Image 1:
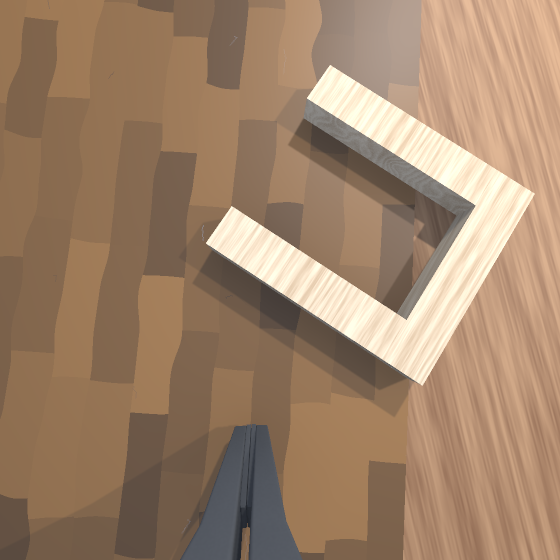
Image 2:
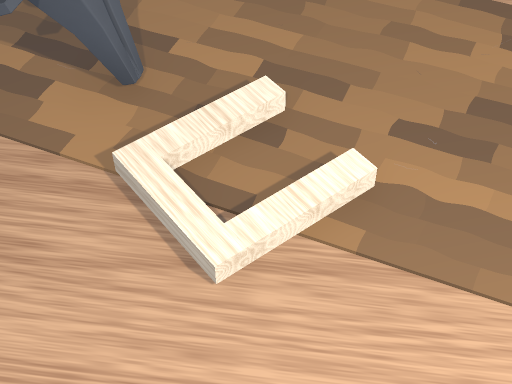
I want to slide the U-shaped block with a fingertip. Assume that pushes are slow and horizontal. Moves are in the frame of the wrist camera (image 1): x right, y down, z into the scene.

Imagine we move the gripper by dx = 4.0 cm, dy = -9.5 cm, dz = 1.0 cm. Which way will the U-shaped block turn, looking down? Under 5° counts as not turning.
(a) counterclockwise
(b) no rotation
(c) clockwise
c

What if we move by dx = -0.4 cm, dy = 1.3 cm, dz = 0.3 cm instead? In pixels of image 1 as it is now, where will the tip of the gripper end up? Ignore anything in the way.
(242, 461)

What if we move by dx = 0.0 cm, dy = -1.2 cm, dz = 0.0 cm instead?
(252, 403)
